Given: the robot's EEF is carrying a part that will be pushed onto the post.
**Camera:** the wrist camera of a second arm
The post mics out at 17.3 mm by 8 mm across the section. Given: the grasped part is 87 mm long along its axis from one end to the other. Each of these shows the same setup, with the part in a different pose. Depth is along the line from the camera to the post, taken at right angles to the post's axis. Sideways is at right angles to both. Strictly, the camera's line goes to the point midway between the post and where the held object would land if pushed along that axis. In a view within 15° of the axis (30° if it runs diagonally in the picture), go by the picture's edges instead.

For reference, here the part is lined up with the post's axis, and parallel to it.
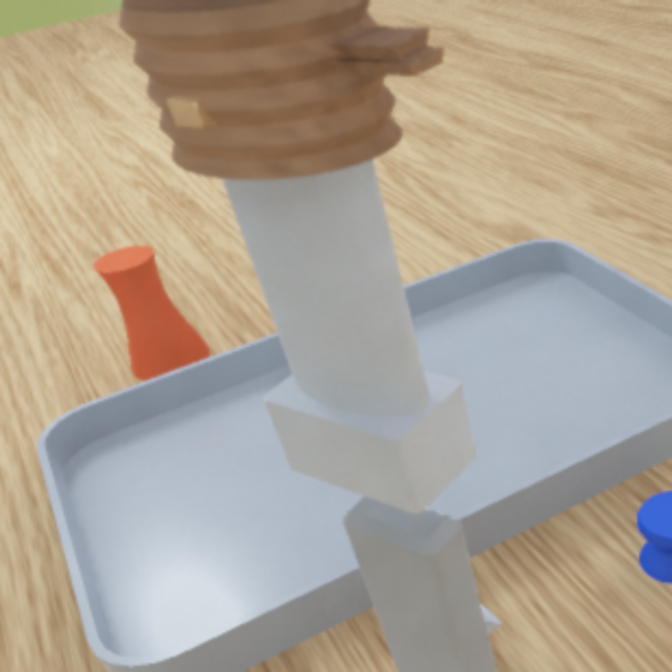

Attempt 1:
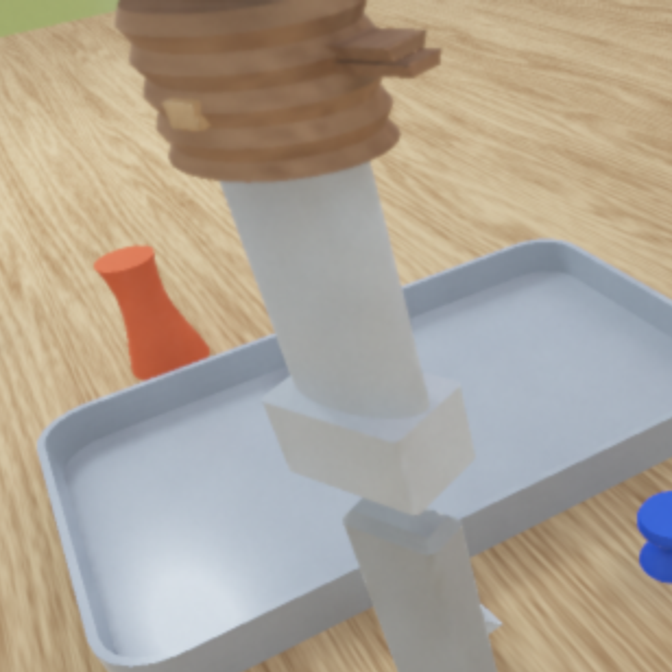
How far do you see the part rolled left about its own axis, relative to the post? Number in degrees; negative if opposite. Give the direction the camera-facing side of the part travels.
0
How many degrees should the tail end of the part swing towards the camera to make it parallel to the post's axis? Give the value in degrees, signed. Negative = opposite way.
0
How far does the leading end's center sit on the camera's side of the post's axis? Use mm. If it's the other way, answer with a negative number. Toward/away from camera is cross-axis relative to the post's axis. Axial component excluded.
0.3
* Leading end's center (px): (382, 464)

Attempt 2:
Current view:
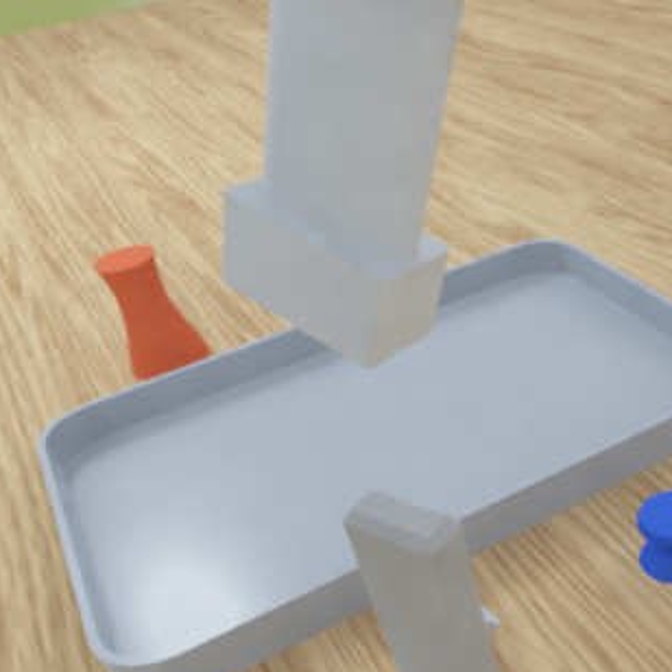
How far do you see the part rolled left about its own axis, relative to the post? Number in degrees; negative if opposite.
-1
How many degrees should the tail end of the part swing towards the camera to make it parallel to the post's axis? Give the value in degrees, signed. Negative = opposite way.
-9
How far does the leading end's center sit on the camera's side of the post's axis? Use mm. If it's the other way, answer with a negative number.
-5.6
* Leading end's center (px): (329, 308)

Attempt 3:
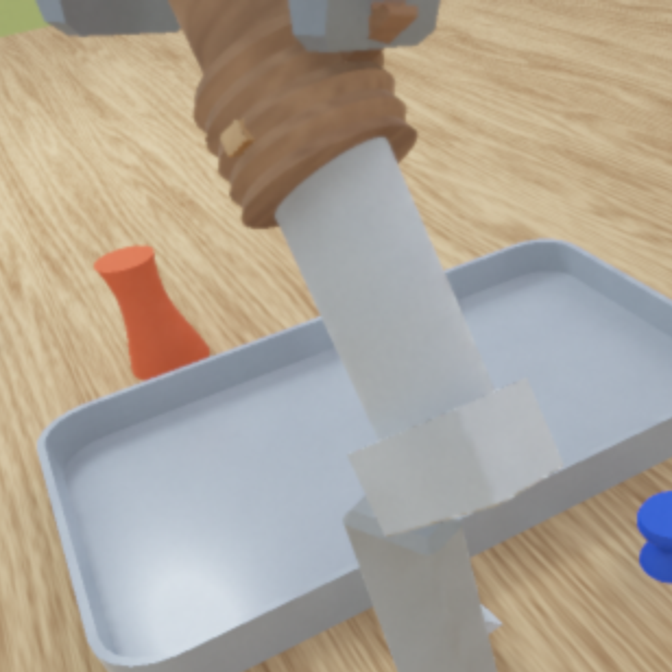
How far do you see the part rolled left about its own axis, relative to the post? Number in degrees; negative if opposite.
0
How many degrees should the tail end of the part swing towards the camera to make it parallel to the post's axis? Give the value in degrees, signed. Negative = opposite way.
33
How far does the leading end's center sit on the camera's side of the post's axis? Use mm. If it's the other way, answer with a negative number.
11.6
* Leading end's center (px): (472, 502)

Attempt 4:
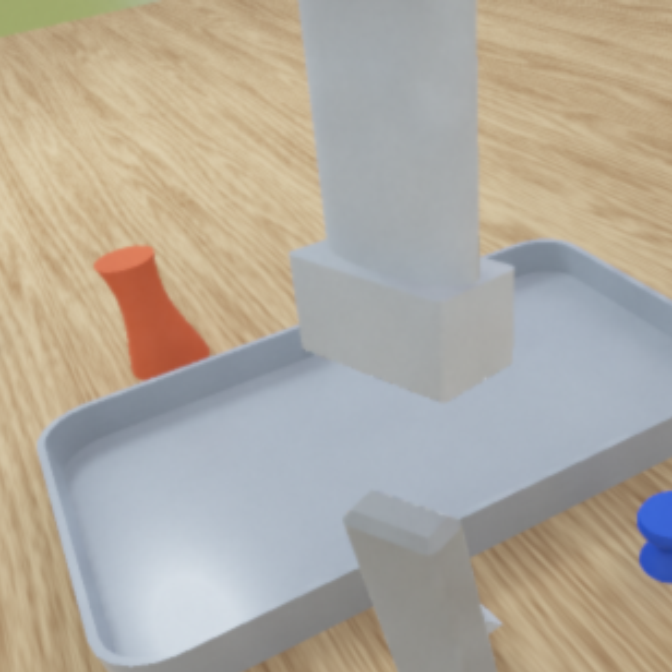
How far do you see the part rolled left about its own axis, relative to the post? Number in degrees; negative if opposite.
3
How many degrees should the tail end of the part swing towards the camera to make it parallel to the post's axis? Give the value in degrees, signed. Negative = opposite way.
3
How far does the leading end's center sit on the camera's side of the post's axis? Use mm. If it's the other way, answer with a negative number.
3.0
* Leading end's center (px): (407, 356)

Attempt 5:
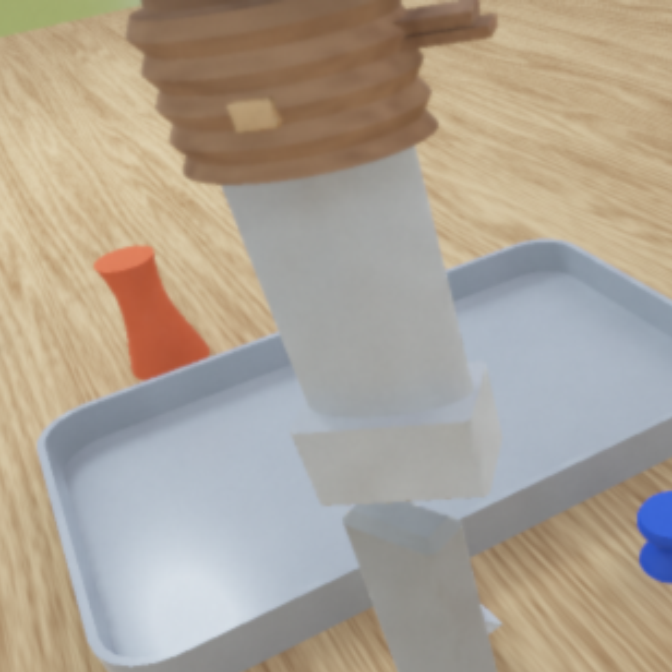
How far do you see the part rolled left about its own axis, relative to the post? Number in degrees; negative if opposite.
-26
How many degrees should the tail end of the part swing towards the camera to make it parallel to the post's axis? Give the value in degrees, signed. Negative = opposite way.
2
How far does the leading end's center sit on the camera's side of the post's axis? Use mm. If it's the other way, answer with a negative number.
3.0
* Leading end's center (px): (413, 470)

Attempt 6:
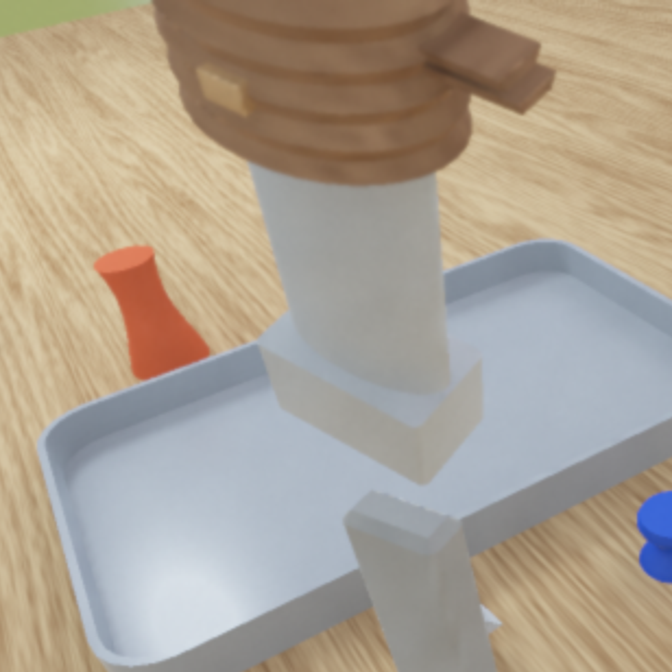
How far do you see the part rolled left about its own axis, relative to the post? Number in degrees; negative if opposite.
0
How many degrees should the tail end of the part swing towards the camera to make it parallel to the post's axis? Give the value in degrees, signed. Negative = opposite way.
-19
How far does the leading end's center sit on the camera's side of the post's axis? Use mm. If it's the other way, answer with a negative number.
2.0
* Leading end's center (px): (381, 411)

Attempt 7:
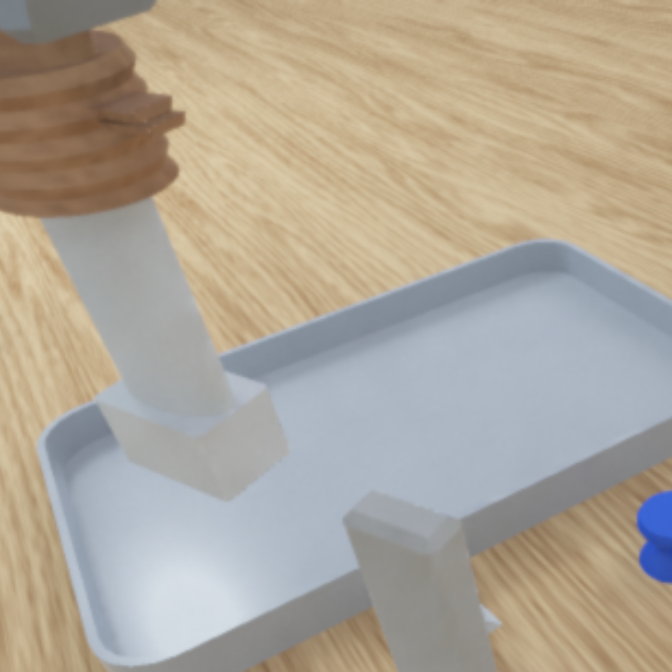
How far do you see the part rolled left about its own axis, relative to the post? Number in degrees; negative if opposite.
0
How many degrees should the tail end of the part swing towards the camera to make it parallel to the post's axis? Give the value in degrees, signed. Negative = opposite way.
-1
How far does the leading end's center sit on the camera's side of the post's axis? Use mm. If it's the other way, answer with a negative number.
-23.5
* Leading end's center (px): (209, 456)
